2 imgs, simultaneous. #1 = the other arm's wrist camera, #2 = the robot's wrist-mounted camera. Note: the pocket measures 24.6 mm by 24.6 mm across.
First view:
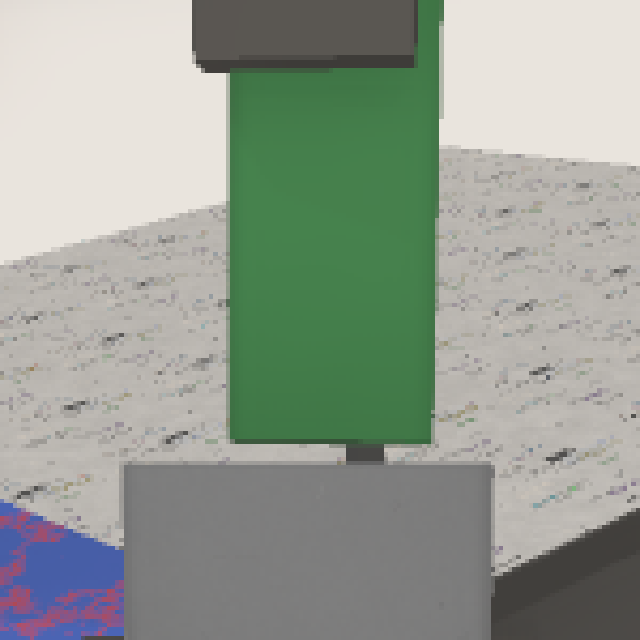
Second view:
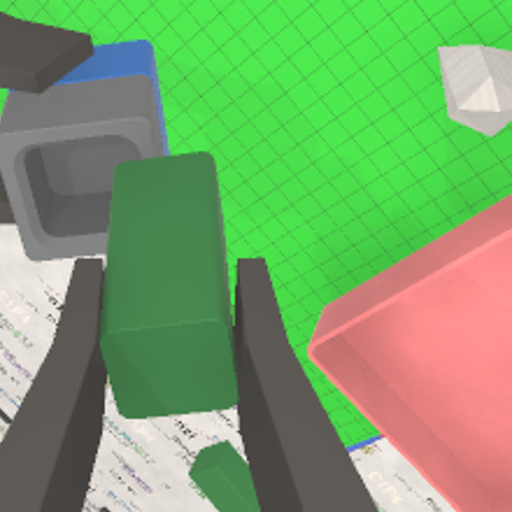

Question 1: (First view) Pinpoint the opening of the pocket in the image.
(307, 462)
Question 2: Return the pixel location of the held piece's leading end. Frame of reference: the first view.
(328, 443)
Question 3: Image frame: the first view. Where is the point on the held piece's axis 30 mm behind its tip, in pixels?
(331, 171)
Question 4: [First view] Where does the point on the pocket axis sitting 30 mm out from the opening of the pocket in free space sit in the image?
(307, 159)
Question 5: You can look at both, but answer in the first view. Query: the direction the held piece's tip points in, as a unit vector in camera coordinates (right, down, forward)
[-0.01, 0.99, 0.16]
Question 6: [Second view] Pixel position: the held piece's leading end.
(170, 199)
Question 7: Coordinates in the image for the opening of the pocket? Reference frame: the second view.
(84, 194)
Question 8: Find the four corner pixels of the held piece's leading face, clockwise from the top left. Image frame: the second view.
(111, 163), (213, 149), (225, 233), (130, 245)
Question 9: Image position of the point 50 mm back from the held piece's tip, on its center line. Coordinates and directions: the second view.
(170, 352)
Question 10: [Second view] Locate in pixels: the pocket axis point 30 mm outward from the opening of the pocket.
(73, 275)
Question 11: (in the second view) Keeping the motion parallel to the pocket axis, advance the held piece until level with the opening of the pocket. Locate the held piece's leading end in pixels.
(170, 193)
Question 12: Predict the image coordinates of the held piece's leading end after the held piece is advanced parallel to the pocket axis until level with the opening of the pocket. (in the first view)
(328, 463)
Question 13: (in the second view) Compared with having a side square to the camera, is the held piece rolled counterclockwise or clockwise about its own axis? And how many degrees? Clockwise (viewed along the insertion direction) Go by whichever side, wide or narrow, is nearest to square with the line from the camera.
Counterclockwise, 9°
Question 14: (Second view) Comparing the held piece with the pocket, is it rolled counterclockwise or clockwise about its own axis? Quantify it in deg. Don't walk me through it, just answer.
Counterclockwise, 1°
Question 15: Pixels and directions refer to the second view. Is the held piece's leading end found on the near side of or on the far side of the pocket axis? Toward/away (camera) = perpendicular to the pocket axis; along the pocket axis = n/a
Near side
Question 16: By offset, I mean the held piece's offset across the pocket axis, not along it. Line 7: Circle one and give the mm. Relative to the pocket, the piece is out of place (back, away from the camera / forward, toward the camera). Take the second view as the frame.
Forward, toward the camera, 1.9 mm
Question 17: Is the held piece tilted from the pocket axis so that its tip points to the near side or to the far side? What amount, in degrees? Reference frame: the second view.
Near side, 1°
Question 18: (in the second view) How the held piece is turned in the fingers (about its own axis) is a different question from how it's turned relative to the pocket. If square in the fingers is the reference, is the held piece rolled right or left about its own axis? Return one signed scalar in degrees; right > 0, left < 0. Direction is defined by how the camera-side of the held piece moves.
-9
